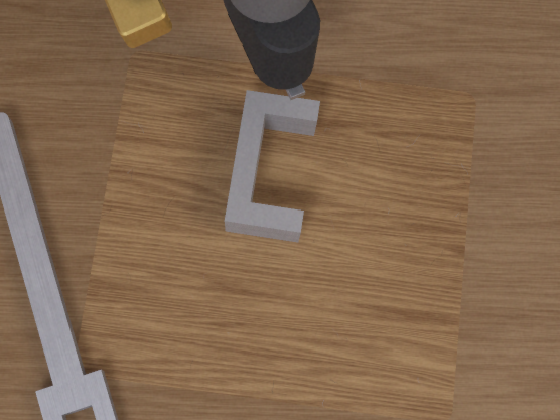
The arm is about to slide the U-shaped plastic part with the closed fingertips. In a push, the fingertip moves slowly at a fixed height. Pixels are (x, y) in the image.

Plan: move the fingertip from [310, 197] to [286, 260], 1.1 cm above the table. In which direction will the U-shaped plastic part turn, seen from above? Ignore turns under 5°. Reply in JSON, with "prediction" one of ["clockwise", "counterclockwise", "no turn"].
{"prediction": "clockwise"}
